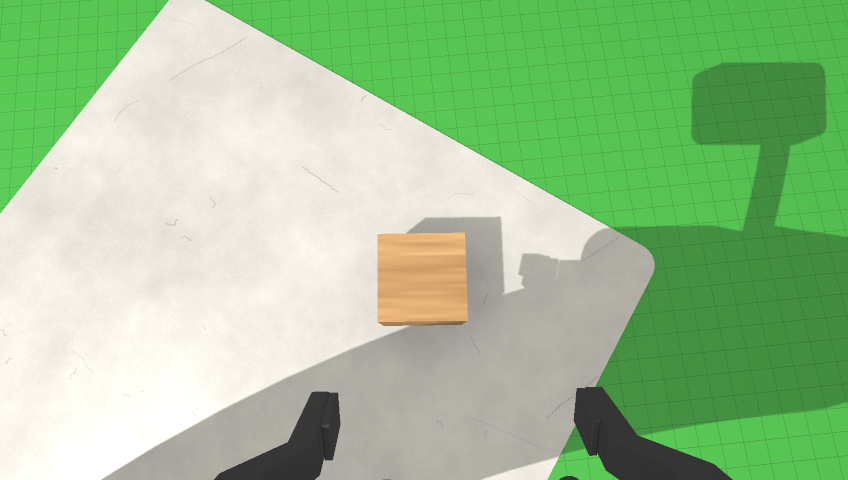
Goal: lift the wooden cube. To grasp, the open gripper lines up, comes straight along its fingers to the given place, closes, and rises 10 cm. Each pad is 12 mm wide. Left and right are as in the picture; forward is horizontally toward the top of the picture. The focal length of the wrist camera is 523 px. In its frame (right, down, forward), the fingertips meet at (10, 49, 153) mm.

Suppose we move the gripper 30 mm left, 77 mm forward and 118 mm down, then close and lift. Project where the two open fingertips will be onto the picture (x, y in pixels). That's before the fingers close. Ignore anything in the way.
(323, 235) and (449, 233)

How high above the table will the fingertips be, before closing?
43 mm

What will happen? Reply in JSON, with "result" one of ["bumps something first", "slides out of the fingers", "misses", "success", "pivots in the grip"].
{"result": "bumps something first"}
